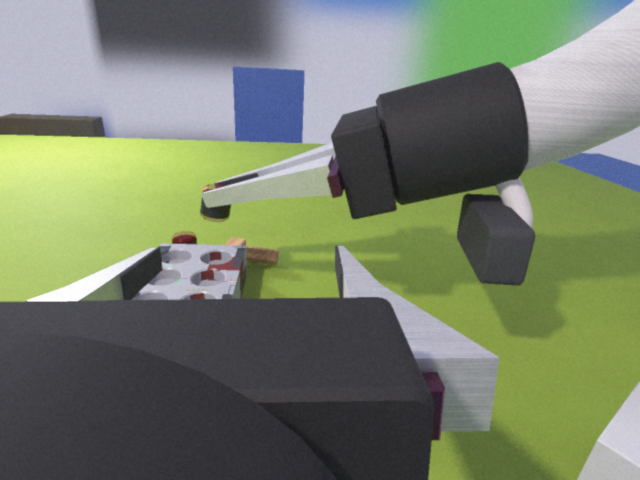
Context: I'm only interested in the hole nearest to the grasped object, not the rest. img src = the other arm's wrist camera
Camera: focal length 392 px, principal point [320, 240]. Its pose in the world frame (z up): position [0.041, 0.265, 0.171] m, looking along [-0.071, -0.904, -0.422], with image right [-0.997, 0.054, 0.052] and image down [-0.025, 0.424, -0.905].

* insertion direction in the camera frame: [-0.05, 0.91, 0.42]

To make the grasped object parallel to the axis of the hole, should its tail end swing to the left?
yes

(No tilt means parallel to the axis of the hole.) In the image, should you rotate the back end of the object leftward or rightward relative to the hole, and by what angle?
Leftward, 10.6°
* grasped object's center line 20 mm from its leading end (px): [218, 192]

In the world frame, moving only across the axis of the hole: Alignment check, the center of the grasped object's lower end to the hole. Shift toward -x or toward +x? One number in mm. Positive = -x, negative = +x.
-0.3

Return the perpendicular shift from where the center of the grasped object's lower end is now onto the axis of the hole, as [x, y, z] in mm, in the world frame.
[0.3, -0.4, 0.0]
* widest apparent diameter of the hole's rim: 31 px
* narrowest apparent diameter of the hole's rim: 14 px
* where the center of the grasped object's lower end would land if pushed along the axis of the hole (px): [217, 257]
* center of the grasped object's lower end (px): [214, 217]

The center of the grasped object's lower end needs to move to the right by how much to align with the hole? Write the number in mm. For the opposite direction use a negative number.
-0.2

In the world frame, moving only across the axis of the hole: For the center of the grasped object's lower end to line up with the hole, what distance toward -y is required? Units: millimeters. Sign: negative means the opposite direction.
0.4
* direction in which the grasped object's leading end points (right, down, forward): [-0.23, 0.89, 0.38]
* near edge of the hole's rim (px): [217, 263]
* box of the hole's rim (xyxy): [201, 250, 231, 264]
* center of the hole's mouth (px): [216, 256]
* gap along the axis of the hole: 33.0 mm

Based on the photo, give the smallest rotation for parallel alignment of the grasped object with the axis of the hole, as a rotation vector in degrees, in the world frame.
[-1, 11, 0]
